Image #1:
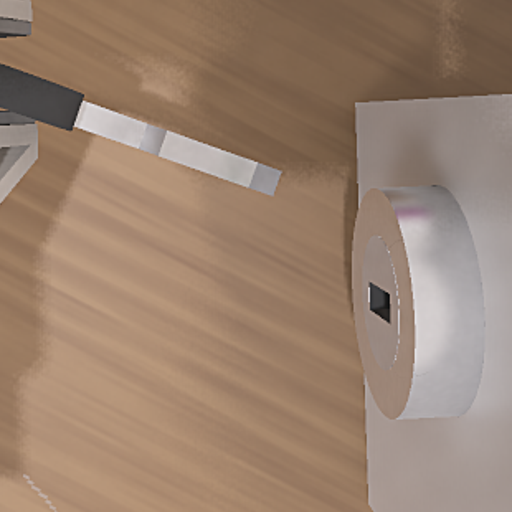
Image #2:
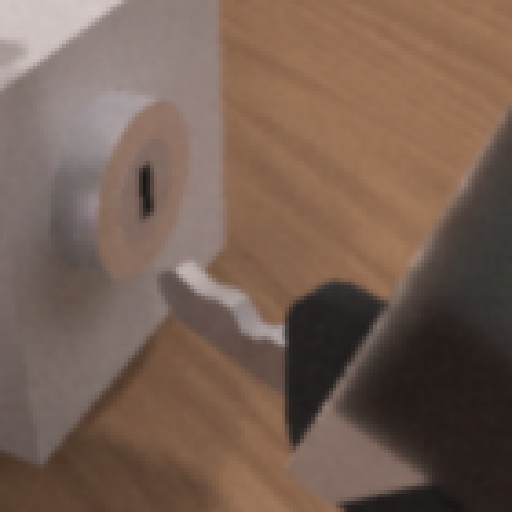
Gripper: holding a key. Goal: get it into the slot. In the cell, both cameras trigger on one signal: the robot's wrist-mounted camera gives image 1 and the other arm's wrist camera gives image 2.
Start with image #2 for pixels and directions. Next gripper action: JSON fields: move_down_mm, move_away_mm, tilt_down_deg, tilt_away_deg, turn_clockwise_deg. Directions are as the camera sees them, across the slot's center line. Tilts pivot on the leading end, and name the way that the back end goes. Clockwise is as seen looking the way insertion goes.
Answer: {"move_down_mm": -9.0, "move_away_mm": 8.2, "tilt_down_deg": -13, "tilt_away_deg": 18, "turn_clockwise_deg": 0}
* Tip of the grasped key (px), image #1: (275, 183)
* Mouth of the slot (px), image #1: (379, 302)
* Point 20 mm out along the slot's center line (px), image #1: (177, 312)
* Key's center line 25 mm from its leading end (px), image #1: (36, 98)
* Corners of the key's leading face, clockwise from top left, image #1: (277, 170), (281, 171), (272, 196), (268, 194)
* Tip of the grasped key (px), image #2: (167, 278)
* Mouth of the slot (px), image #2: (145, 191)
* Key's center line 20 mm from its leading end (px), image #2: (292, 364)
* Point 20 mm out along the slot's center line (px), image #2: (296, 231)
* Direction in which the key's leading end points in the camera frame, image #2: [-0.64, -0.39, 0.66]
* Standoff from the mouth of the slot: 9.6 mm
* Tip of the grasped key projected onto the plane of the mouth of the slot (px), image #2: (94, 256)
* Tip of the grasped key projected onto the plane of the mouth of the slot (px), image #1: (371, 178)
